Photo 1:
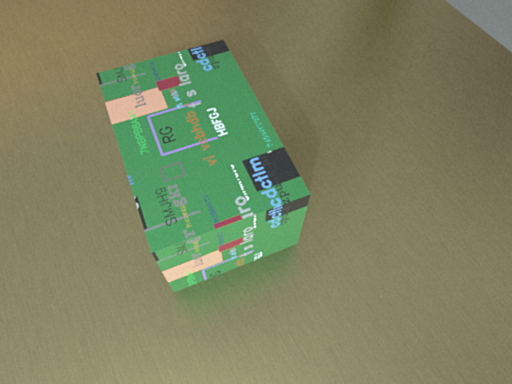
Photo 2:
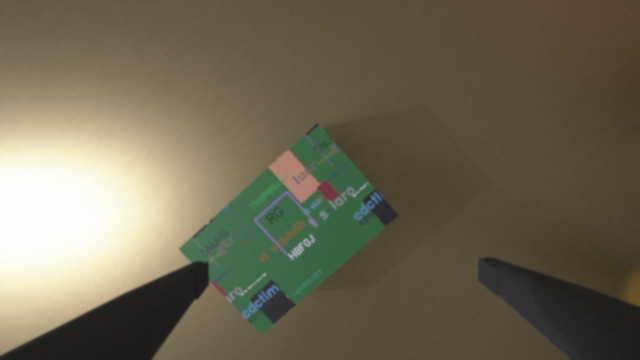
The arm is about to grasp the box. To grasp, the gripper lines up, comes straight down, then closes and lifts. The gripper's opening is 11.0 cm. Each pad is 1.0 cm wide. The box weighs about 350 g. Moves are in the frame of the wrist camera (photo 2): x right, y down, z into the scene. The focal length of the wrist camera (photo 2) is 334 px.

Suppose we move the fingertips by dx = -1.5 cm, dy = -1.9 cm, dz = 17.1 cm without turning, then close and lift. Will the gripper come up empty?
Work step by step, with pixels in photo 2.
Open fingertips: [254, 200] and [374, 198]
Their height above the table: 6.0 cm
Way in: a finger hits the box at [379, 197].
Answer: Yes
